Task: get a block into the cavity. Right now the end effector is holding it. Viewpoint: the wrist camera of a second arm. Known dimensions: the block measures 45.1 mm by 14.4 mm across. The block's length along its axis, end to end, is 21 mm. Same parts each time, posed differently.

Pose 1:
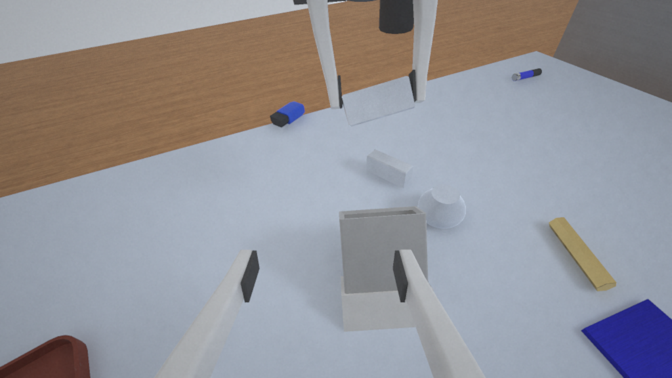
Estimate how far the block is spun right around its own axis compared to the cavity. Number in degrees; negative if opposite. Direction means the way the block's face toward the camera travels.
0
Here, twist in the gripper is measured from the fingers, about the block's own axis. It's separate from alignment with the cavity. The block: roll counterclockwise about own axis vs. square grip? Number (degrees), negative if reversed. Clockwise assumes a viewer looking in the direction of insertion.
1

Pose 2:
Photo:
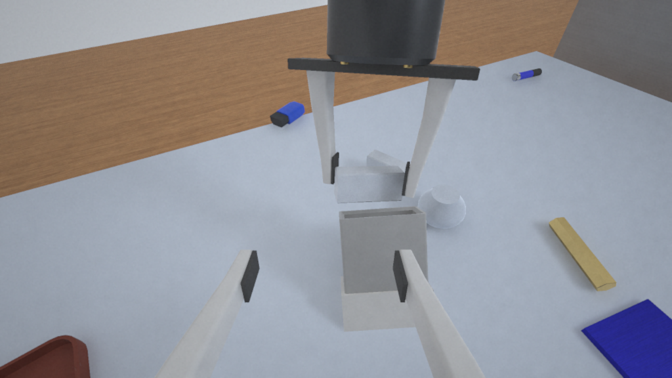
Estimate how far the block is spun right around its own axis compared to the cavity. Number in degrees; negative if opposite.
8
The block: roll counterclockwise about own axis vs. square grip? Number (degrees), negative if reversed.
26

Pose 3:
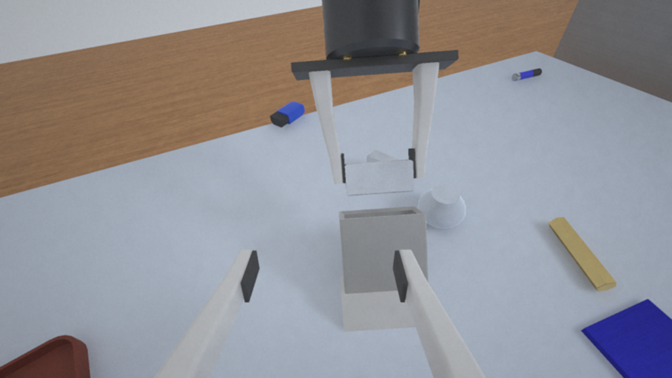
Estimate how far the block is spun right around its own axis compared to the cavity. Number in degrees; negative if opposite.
0
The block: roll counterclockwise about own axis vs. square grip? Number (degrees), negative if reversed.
0

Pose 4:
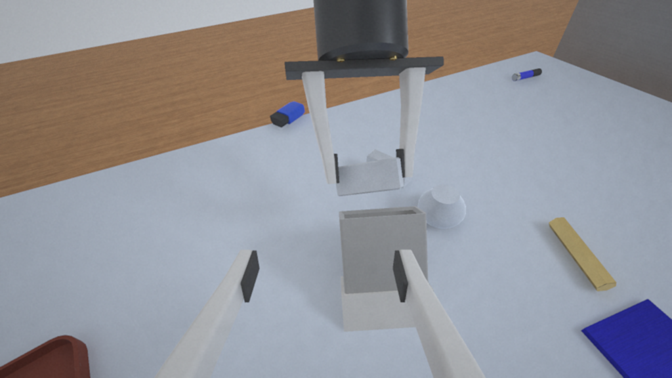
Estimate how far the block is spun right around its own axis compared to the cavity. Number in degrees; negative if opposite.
-21
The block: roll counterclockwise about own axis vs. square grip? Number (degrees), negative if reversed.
-29

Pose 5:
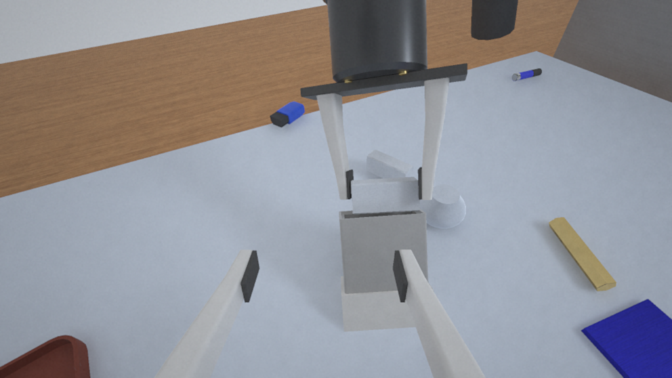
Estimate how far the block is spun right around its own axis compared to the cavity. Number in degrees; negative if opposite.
-1
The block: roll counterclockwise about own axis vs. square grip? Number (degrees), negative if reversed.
19

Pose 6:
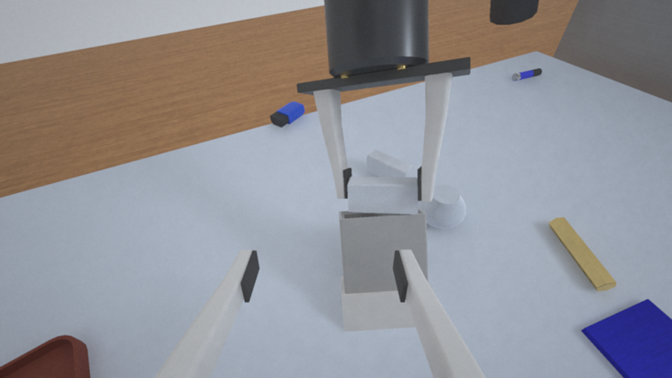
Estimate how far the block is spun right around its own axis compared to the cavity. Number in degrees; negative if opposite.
-10
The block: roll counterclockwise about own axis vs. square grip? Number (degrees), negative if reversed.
14

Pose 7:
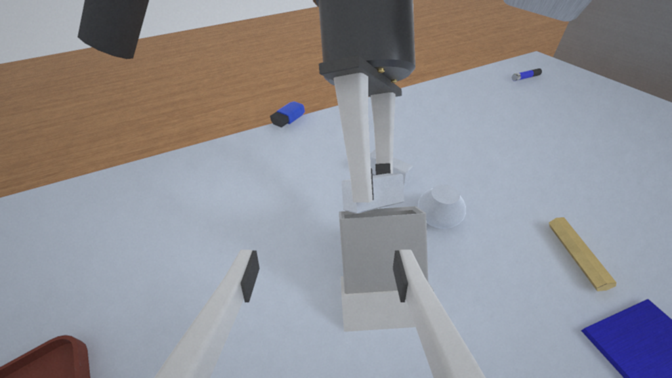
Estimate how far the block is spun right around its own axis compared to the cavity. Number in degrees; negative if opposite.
36
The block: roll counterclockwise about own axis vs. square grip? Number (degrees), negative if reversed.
-30

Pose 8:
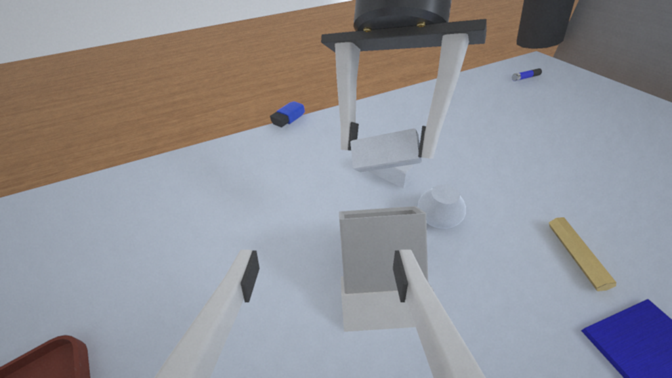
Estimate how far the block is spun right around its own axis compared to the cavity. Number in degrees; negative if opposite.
-22
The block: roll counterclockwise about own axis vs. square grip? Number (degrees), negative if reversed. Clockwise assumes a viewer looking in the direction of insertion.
3
